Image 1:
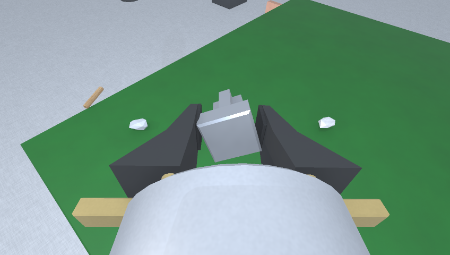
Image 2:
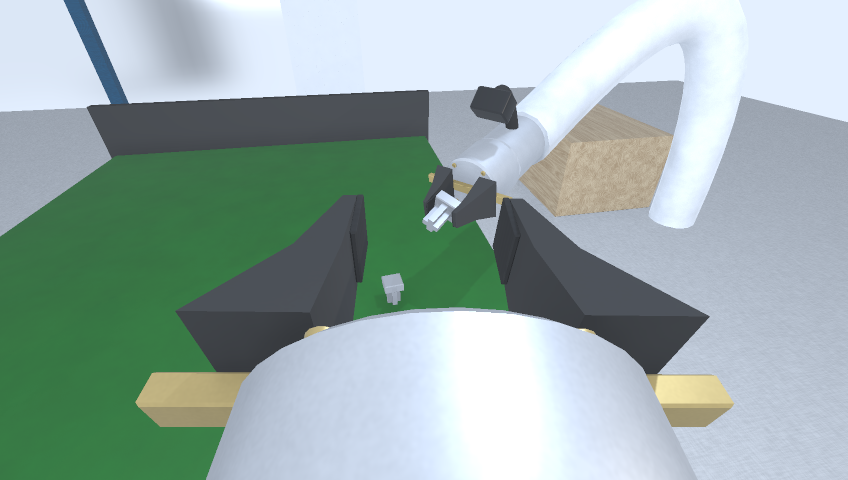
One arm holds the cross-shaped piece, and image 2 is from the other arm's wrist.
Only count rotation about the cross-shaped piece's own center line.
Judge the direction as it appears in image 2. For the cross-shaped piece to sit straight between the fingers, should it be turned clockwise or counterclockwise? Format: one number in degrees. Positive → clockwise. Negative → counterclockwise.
-19.9
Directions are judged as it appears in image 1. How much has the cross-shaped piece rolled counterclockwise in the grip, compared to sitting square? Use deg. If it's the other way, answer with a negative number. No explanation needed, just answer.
19.9
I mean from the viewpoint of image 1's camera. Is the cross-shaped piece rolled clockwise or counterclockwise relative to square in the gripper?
counterclockwise
